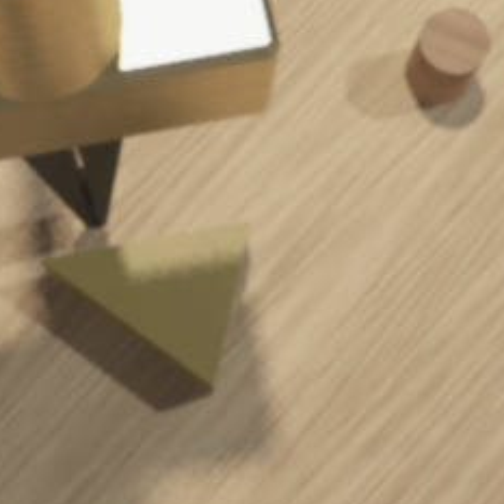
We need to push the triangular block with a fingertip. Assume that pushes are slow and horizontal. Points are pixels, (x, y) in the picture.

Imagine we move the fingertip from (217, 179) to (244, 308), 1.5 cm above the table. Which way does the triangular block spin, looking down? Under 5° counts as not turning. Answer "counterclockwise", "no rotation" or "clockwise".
clockwise
